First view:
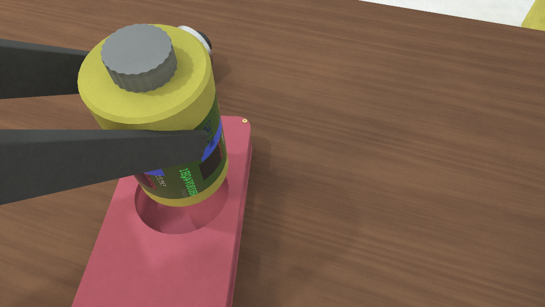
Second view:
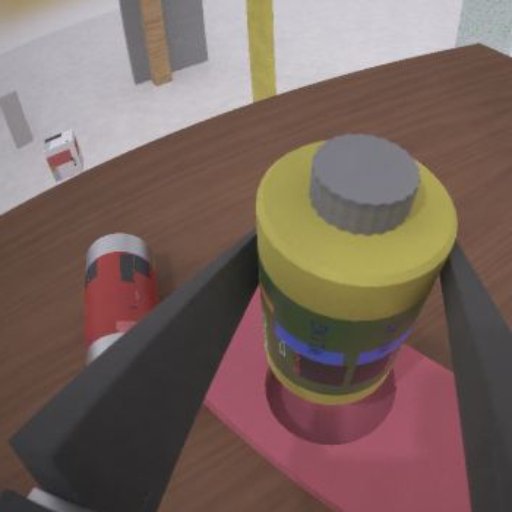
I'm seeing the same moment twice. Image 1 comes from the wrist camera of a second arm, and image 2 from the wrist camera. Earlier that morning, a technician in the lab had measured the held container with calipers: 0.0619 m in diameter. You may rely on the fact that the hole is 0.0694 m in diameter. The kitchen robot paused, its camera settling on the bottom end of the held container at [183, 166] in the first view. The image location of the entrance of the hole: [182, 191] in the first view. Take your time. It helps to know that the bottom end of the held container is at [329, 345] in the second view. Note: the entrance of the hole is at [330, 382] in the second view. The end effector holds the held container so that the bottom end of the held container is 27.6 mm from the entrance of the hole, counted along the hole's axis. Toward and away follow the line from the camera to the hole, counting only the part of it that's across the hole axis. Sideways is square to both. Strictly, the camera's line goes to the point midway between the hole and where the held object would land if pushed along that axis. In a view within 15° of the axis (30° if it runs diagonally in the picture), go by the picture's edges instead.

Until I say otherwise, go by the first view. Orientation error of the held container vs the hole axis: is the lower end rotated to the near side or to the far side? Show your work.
If it were straight, the held container would be seen about 38° from end-on
It's seen about 31° from end-on
Its upper end leans 38 - 31 = 7° to the near side, so its lower end points to the far side
Final answer: far side

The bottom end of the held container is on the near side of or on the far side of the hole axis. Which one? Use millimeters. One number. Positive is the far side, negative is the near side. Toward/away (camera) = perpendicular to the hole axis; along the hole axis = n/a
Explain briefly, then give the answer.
The first view: lower end at [183, 166], hole at [182, 191]
The second view: lower end at [329, 345], hole at [330, 382]
Let g be the gap along the axis, d the offset away from the first view's camera, and s the offset to the right in the first view
s ≈ 6.9 mm
In the first view it looks 16.0 mm out along the axis: 0.56 g + 0.83 d - 0.02 s = 16.0
In the second view it looks 1.0 mm across the axis (right is positive): -0.97 d + 0.25 s = 1.0
Solving: g = 27.7 mm, d = 0.7 mm
Final answer: +0.7

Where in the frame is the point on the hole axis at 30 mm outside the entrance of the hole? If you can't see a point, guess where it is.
[173, 168]

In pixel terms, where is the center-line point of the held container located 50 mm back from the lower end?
[167, 125]

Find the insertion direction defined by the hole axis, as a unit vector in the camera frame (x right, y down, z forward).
[0.00, 0.61, 0.79]

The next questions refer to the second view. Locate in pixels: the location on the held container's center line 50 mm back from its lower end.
[341, 287]

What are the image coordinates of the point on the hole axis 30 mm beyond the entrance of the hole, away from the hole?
[328, 355]

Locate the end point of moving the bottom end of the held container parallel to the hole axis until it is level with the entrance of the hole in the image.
[331, 371]

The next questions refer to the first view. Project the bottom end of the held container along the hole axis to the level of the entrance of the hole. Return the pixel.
[190, 187]
